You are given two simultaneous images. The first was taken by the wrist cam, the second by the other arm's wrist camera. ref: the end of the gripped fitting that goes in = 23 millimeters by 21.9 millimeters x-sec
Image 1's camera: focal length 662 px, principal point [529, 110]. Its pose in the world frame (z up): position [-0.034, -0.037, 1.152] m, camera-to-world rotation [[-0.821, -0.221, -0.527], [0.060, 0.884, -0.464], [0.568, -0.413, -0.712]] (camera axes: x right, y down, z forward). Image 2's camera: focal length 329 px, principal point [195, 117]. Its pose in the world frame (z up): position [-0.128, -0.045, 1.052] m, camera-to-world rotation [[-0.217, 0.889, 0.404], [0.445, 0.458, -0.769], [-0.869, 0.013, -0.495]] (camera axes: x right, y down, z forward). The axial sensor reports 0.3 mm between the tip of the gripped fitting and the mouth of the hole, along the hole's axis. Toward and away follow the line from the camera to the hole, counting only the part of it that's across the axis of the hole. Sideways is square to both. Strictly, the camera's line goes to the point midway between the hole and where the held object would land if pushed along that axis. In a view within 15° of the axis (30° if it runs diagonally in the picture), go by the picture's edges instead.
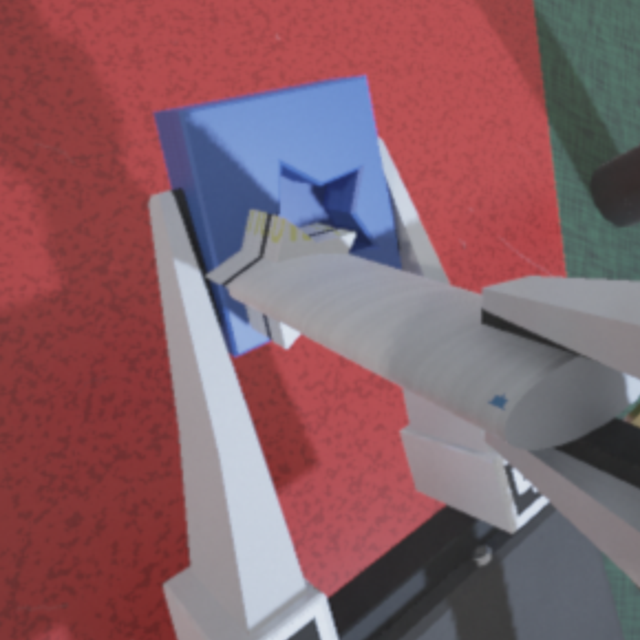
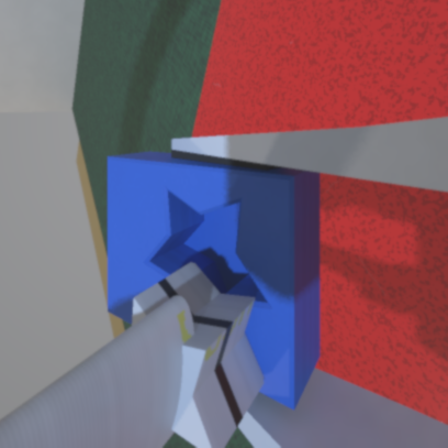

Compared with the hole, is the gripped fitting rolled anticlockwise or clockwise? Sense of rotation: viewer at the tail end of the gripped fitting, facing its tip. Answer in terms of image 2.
Clockwise
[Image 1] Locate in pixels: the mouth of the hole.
[317, 225]
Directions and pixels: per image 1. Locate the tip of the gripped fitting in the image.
[268, 264]
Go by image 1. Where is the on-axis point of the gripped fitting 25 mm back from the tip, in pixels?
[328, 288]
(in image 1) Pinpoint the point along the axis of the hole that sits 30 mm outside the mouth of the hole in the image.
[398, 244]
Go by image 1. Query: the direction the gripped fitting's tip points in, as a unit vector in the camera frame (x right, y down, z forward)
[-0.70, 0.00, 0.72]
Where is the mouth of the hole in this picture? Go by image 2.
[198, 257]
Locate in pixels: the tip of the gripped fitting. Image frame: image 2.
[215, 323]
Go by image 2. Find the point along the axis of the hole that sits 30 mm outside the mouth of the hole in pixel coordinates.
[63, 338]
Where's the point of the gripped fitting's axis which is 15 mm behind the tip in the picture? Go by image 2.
[164, 373]
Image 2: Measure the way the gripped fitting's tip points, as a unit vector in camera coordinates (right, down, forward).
[0.58, -0.01, 0.81]
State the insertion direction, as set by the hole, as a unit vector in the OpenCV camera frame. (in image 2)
[0.59, 0.00, 0.81]
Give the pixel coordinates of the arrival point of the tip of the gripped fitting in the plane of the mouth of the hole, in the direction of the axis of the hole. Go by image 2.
[216, 322]
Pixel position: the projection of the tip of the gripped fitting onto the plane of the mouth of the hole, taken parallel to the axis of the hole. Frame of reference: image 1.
[267, 264]
